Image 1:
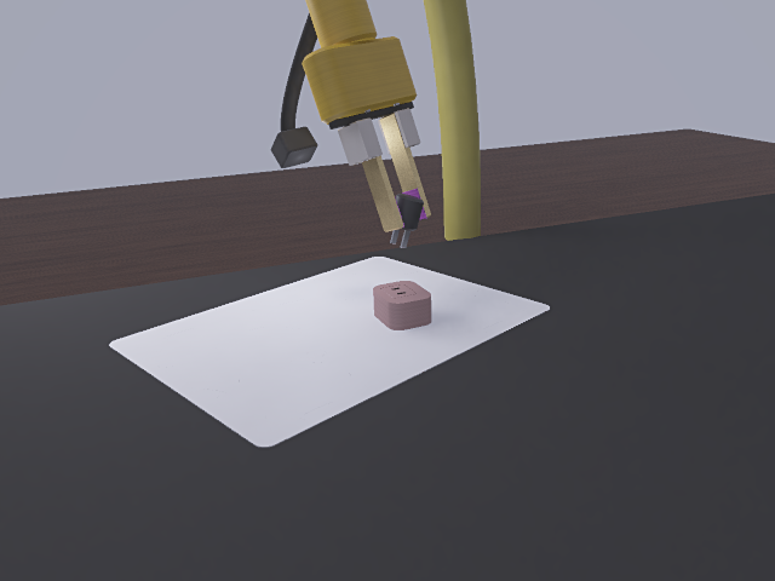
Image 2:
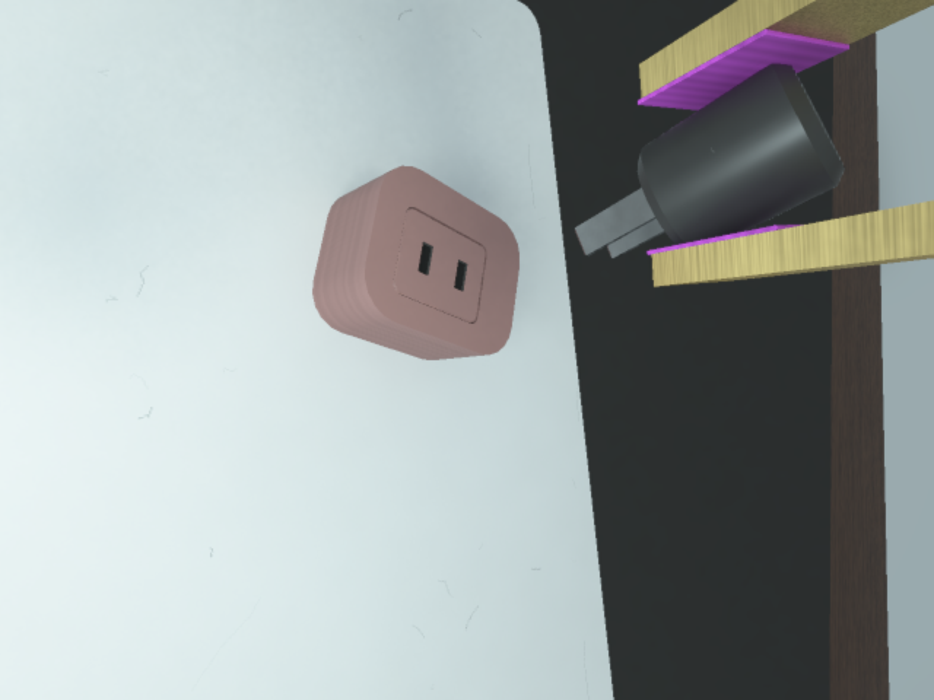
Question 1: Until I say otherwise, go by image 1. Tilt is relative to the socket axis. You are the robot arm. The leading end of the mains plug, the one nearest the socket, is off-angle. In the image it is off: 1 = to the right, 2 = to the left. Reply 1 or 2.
2
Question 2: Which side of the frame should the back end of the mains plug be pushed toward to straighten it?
Left
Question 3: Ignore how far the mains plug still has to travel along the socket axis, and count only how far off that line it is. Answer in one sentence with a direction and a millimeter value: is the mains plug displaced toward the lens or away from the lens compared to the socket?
It is displaced 5.2 mm toward the lens.
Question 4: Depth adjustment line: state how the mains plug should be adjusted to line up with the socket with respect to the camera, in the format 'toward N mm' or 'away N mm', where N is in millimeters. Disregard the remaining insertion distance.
away 5.2 mm
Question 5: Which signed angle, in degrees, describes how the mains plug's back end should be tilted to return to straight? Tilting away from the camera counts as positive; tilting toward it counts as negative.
-7°
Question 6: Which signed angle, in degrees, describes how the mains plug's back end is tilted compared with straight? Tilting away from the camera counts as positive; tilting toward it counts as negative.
+7°
